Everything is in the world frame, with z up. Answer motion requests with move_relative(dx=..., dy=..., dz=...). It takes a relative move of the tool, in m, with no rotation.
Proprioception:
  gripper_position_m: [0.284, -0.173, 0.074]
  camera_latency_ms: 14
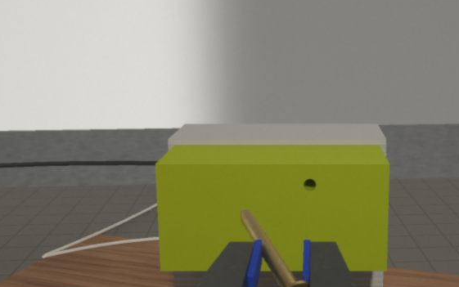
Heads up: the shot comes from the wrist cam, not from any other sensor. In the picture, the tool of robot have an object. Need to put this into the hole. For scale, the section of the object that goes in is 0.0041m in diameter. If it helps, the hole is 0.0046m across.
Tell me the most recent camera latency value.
14 ms
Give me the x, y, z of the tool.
[0.284, -0.173, 0.074]
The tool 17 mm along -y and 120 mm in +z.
move_relative(dx=0.000, dy=-0.017, dz=0.120)
